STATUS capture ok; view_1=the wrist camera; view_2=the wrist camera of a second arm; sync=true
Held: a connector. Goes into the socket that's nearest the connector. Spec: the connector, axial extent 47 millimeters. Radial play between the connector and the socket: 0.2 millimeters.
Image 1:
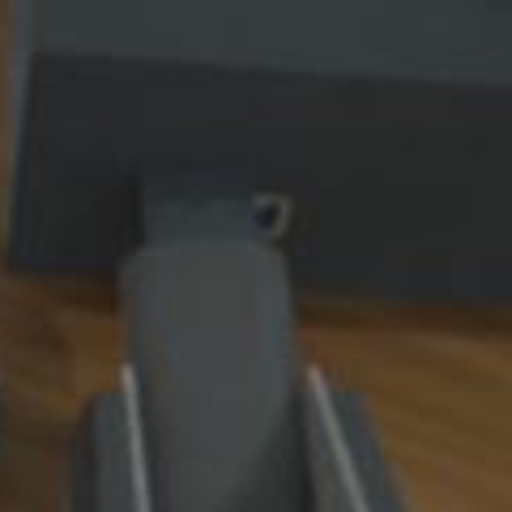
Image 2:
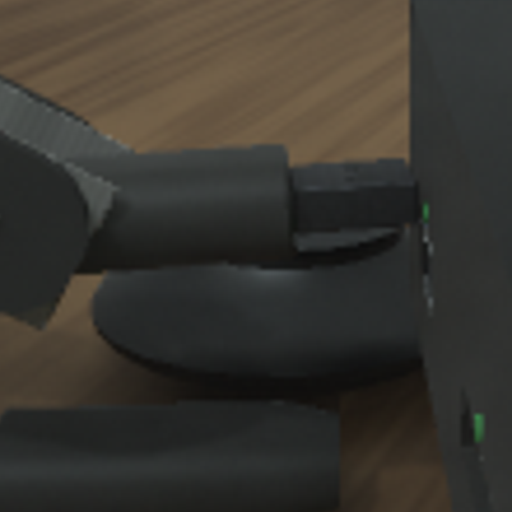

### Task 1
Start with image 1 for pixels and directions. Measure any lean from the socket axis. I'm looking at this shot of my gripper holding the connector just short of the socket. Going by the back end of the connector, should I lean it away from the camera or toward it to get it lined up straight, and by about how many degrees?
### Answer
Toward the camera, 3°
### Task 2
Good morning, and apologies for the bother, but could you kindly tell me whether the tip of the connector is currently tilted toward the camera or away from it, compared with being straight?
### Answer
Toward
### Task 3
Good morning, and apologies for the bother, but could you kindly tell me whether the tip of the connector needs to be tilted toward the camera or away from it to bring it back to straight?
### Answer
Away
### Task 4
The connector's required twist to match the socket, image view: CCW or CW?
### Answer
CW
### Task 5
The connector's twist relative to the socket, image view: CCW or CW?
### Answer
CCW
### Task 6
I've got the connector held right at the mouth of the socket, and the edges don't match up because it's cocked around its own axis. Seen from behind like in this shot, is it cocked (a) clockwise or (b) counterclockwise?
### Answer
b
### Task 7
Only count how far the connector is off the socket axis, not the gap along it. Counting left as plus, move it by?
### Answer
-3.1 mm
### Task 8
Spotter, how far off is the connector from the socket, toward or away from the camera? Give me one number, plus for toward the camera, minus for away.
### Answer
+7.0 mm
